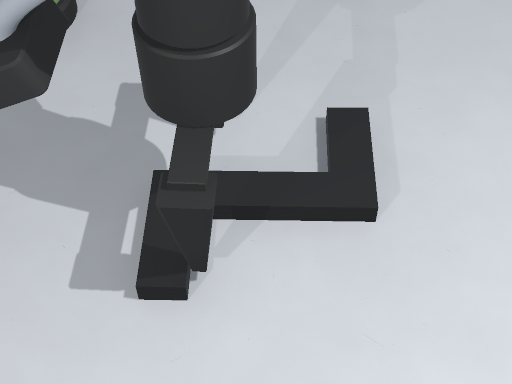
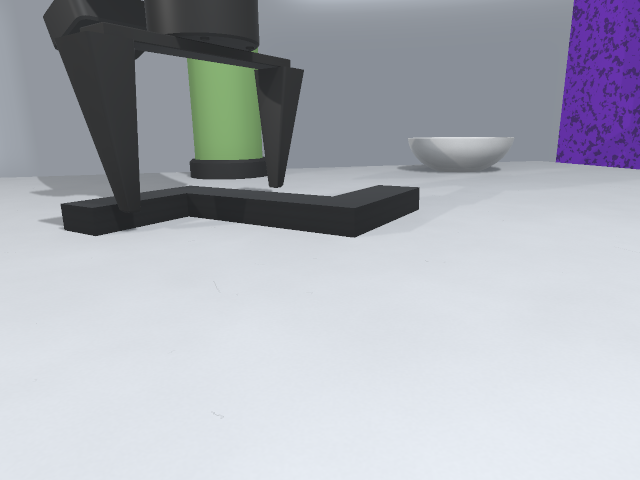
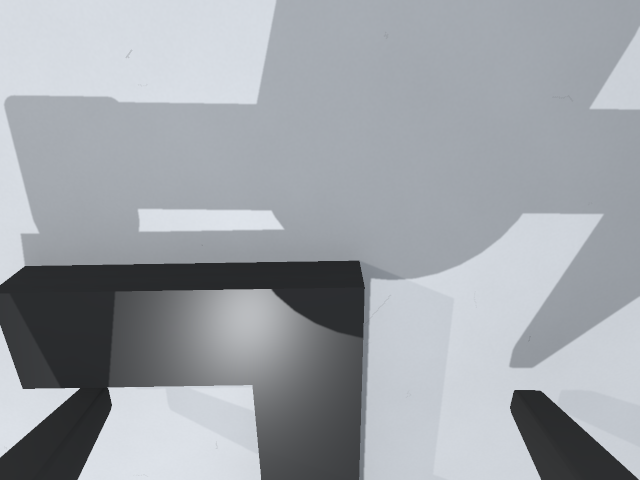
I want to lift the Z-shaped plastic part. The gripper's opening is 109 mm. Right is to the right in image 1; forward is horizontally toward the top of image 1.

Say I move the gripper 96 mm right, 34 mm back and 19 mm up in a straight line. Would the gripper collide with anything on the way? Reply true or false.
false
